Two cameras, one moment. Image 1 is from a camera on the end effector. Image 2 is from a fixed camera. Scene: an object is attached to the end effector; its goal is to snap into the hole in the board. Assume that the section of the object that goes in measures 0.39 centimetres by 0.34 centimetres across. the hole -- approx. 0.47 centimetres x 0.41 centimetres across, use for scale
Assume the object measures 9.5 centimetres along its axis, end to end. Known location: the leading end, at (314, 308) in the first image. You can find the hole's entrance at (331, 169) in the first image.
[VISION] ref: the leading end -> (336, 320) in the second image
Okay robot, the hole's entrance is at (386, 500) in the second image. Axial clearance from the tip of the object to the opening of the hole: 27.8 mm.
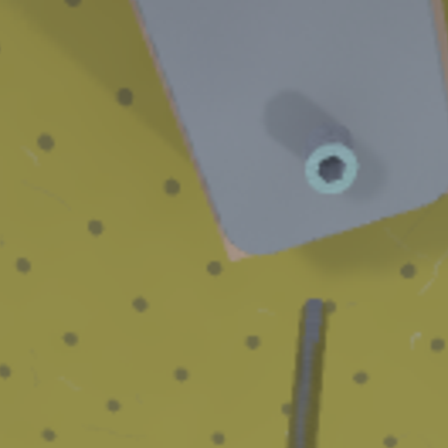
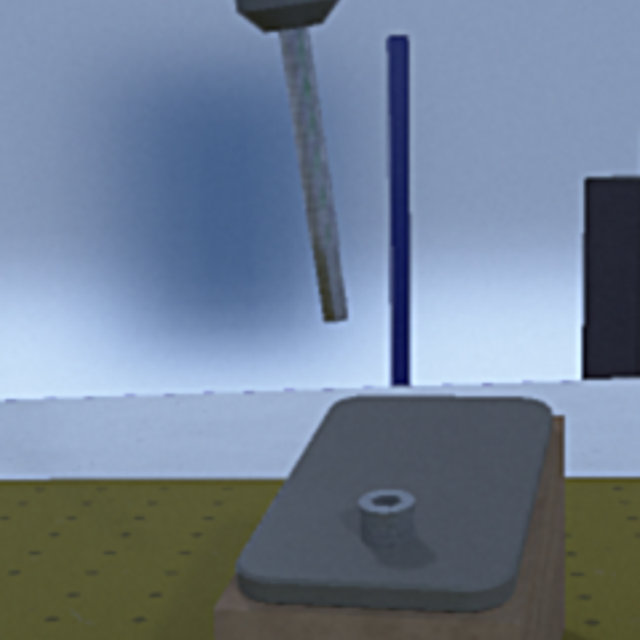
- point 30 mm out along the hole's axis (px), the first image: (344, 290)
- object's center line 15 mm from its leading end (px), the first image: (308, 376)
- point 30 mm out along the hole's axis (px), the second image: (375, 298)
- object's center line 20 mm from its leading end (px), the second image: (314, 171)
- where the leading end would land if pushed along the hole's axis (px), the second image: (348, 508)
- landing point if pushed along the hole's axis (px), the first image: (305, 196)
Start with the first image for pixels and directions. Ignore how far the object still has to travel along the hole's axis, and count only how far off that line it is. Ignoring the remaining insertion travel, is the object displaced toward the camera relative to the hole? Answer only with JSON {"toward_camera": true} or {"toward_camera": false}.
{"toward_camera": false}
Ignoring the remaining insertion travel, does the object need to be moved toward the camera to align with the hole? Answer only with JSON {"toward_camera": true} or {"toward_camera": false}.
{"toward_camera": true}
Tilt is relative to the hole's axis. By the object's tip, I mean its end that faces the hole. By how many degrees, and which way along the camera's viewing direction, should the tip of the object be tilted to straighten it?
2.3° toward the camera
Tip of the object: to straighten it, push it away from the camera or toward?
Toward
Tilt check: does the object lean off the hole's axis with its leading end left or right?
right
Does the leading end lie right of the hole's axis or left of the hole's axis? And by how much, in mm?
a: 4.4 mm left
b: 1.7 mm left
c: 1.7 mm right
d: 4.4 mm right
a
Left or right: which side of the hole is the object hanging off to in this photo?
left
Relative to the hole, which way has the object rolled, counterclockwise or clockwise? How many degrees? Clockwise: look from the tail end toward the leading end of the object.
Can't tell exactly from this view: somewhere between 33.0° clockwise and 0.0°. I'd look again from closer, or from another side.
